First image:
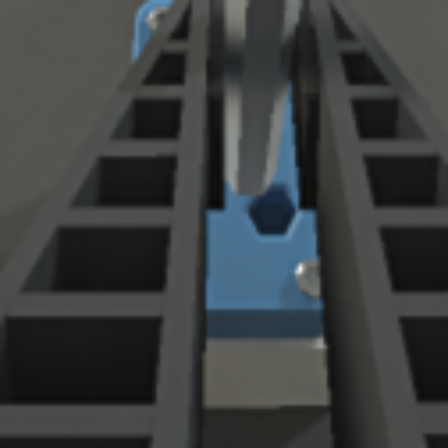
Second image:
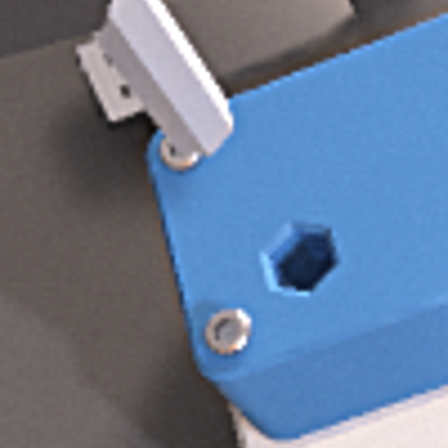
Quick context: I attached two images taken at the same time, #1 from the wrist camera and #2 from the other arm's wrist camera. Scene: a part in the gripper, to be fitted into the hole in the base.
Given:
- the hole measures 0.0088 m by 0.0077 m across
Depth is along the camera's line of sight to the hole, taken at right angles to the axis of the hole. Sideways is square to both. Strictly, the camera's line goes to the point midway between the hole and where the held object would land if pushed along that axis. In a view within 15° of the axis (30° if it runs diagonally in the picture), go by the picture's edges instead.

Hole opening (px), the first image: (272, 210)
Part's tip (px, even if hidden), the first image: (249, 172)
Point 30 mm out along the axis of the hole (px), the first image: (278, 158)
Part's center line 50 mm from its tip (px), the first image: (260, 35)
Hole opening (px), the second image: (299, 258)
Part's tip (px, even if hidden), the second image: (203, 127)
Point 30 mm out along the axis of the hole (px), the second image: (216, 147)
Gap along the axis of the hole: 27.9 mm
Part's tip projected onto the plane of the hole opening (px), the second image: (280, 231)
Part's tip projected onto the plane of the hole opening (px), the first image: (247, 219)
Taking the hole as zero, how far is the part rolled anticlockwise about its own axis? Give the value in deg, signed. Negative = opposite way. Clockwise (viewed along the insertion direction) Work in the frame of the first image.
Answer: 0
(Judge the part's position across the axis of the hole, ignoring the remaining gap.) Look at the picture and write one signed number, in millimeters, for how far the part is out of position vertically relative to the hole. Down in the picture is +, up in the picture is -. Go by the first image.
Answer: +1.5 mm
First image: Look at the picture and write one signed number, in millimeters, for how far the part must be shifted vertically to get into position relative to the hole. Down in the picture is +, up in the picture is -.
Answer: -1.5 mm
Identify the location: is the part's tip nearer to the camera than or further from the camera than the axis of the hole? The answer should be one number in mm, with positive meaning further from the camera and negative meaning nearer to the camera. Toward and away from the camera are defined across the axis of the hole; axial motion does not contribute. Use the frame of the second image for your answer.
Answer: 4.6
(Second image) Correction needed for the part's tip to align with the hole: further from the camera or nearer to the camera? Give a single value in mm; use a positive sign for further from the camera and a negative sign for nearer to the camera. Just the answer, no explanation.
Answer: -4.6
